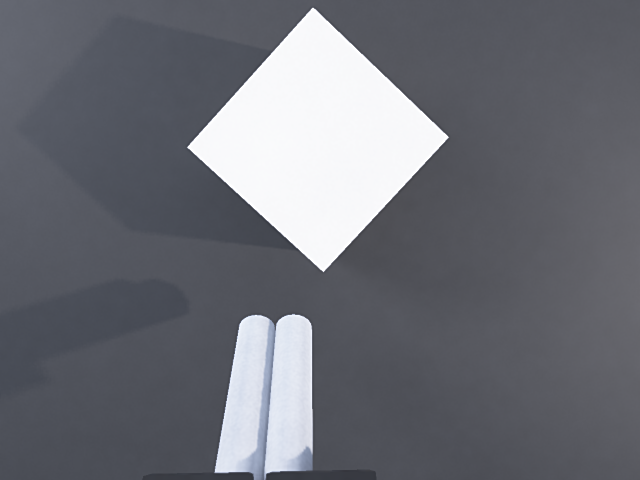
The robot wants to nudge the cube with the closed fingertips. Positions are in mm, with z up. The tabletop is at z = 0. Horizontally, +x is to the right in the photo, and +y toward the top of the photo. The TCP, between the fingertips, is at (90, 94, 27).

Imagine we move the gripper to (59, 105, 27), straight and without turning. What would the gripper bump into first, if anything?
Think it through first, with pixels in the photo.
Path of the gripper's tip: (276, 326) to (152, 286)
Height above the table: 27 mm to 27 mm
Nothing is in the way.
Answer: Nothing
